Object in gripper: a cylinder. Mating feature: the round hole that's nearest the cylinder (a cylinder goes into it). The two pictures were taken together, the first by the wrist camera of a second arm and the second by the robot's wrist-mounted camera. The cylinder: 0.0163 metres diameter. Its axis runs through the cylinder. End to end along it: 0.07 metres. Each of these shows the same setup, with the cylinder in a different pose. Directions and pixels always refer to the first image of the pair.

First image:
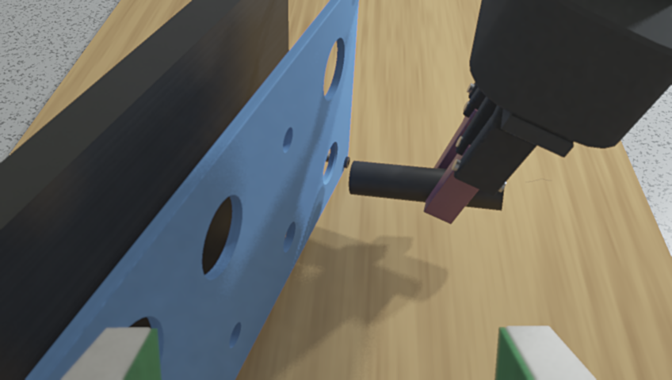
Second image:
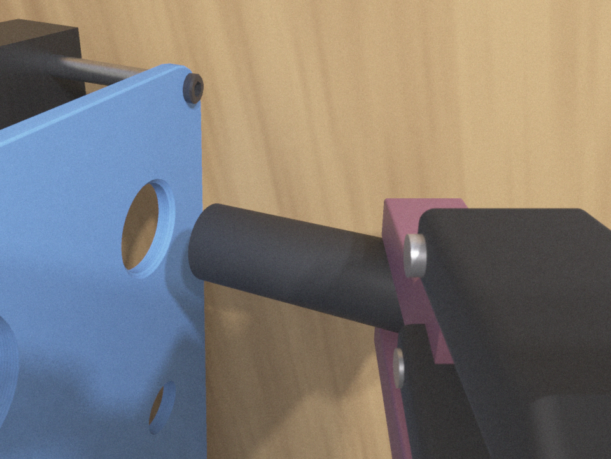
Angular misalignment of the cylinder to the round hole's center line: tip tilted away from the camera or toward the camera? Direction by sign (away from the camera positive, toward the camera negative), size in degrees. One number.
2
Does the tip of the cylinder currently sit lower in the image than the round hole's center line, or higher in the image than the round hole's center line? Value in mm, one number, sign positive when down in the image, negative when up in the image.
4
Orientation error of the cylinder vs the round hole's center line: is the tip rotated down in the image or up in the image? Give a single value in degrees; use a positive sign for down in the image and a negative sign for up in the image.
8

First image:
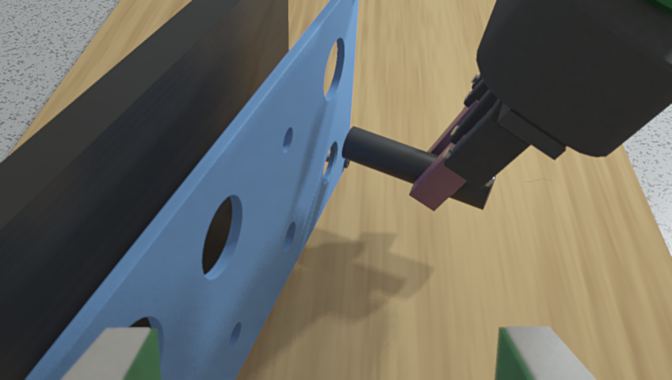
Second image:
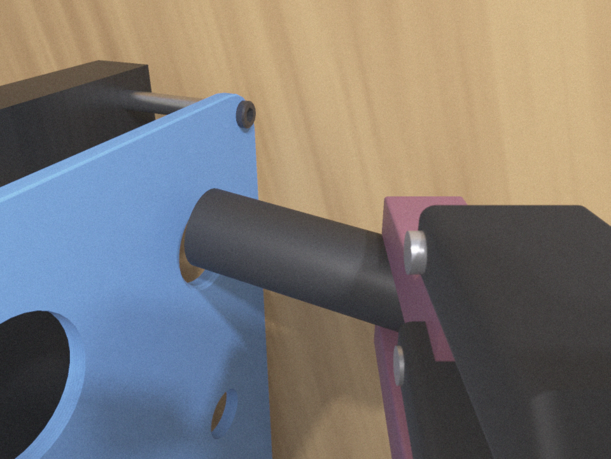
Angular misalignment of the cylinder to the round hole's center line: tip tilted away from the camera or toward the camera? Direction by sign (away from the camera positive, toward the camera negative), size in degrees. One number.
3
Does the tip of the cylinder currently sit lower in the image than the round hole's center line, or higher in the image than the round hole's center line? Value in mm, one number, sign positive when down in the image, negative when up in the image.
-12
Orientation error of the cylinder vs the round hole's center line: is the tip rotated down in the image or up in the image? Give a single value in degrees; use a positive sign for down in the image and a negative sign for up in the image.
-6

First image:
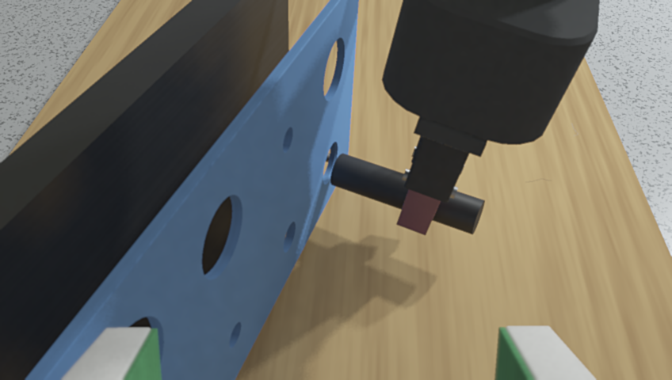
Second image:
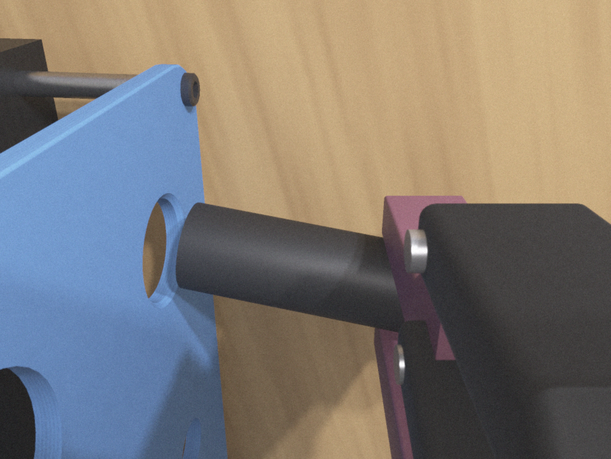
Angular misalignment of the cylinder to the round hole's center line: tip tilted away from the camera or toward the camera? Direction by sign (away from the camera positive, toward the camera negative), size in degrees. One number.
6
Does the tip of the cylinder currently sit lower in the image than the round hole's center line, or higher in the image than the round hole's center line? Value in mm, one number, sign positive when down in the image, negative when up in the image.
2
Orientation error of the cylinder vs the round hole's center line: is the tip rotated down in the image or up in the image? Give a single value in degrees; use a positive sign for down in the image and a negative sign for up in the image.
-4
